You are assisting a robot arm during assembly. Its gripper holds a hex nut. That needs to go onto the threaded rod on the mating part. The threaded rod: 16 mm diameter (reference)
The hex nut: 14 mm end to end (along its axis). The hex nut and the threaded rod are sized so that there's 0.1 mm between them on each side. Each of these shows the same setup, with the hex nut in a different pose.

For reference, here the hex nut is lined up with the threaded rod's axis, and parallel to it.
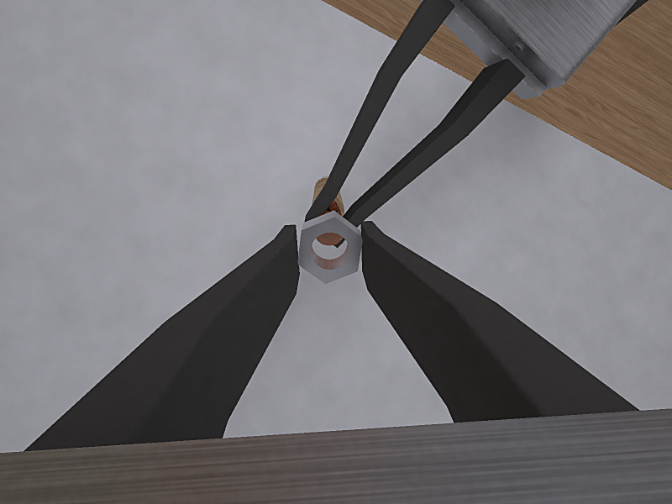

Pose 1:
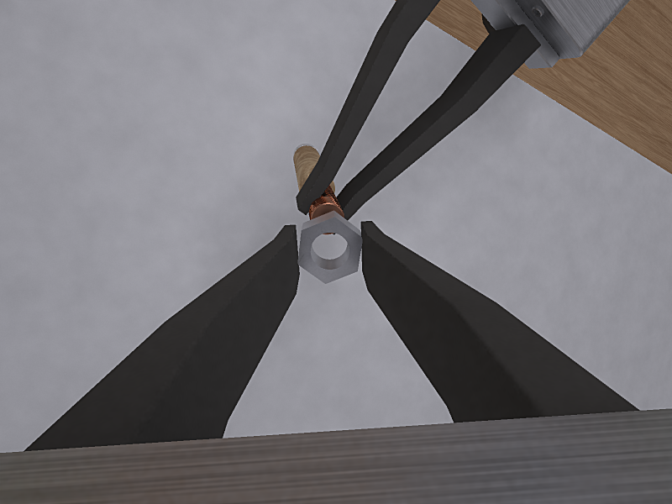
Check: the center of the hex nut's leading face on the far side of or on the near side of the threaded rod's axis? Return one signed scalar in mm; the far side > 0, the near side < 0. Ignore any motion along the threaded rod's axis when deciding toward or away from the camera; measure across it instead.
+8.3

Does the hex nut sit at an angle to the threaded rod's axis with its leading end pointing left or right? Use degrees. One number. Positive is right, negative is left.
+4

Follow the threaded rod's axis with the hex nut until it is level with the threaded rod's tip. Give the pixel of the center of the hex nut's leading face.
(327, 236)

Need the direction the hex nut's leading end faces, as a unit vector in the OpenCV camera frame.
[-0.04, -0.30, 0.95]

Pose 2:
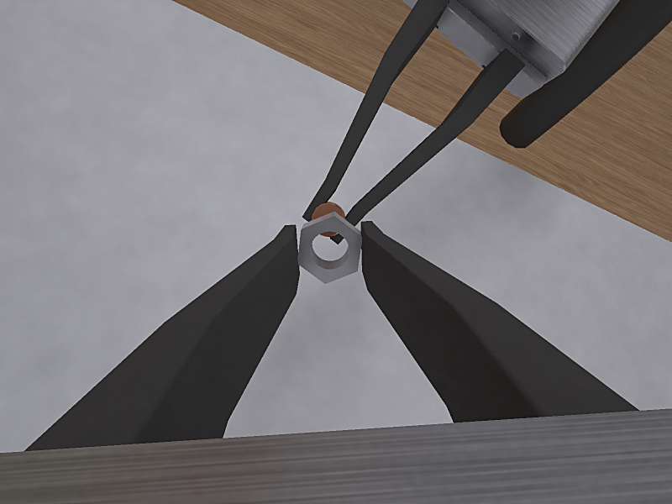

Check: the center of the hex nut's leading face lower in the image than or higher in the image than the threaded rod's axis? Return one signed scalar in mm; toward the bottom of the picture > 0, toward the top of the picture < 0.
+10.6

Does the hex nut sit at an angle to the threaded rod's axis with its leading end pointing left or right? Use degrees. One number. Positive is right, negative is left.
+1

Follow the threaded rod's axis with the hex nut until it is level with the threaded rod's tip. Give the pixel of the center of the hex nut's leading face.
(330, 242)

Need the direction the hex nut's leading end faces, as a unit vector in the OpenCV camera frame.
[-0.01, -0.24, 0.97]

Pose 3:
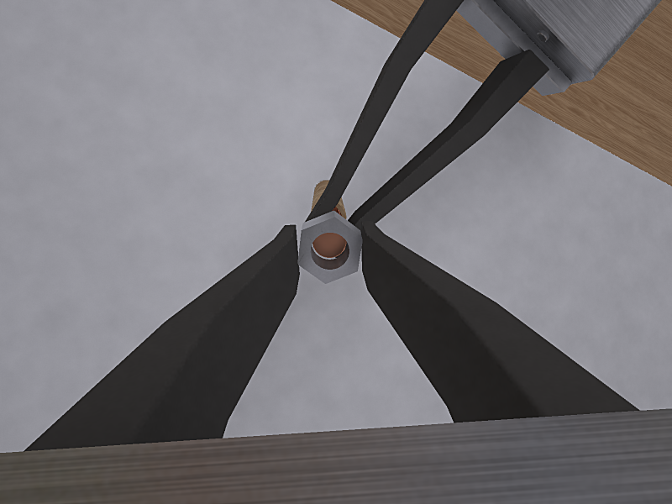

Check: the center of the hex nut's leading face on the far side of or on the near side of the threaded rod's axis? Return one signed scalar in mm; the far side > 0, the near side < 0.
+0.1

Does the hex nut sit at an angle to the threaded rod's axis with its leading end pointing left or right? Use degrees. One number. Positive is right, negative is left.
0

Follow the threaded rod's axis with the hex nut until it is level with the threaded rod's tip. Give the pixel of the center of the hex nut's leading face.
(329, 242)

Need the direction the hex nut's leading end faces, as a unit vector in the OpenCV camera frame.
[-0.04, -0.30, 0.95]

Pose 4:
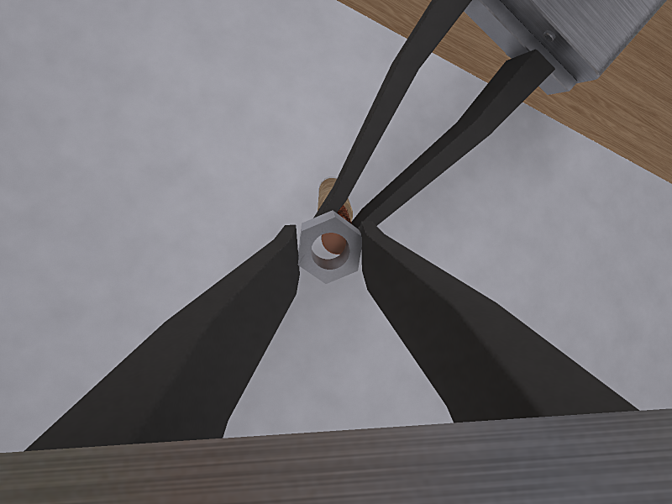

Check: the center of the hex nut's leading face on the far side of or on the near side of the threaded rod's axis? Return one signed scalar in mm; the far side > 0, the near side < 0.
+0.1

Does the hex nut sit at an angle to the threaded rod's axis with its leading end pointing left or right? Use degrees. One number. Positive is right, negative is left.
-3

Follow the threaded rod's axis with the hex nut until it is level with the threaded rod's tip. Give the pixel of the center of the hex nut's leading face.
(328, 240)

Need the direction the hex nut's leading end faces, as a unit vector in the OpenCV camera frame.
[-0.10, -0.31, 0.94]

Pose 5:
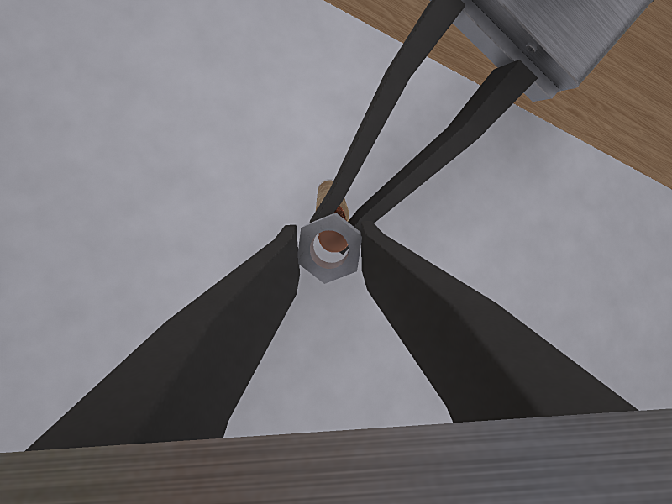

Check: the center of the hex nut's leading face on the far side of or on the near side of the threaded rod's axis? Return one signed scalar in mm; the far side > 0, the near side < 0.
-0.5

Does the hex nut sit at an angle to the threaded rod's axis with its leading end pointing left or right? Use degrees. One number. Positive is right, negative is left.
+4

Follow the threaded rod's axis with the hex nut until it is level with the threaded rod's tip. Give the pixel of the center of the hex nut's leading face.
(330, 237)

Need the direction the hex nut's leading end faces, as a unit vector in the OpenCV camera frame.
[0.04, -0.16, 0.99]

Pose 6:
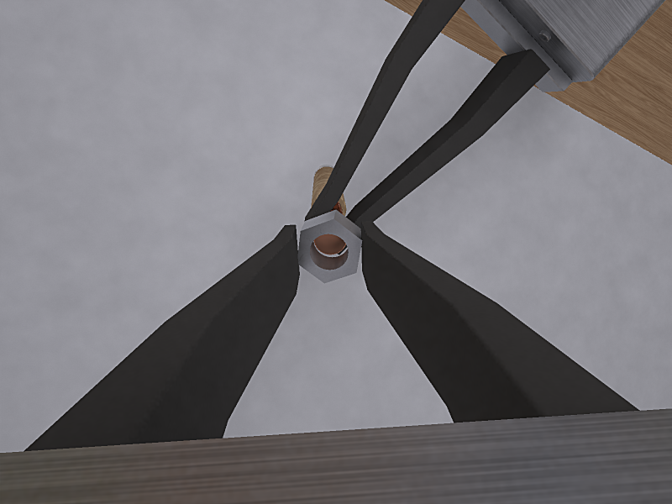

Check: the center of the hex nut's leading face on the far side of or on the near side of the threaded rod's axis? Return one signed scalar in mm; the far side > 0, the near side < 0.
-1.5

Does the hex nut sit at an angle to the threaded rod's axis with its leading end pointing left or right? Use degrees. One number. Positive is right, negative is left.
+6

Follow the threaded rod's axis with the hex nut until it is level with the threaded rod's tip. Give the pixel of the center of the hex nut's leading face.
(331, 236)

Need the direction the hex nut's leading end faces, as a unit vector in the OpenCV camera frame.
[0.05, -0.38, 0.92]

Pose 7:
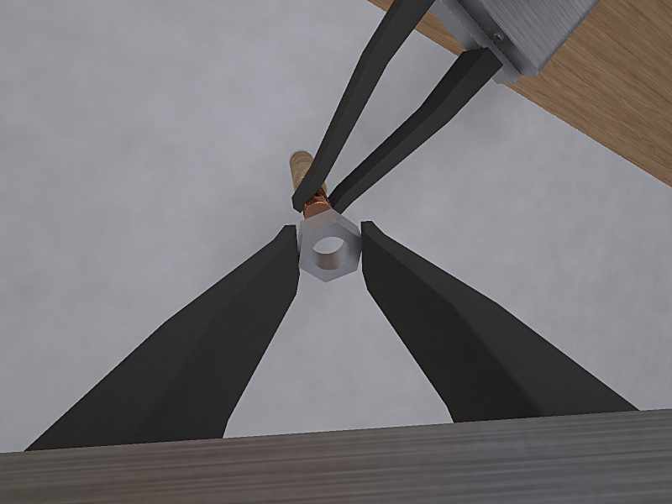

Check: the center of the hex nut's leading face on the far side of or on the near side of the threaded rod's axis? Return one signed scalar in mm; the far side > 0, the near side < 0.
0.0

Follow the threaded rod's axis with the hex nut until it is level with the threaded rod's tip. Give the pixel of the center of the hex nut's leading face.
(319, 216)

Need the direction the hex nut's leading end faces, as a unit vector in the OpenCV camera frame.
[-0.16, -0.51, 0.85]
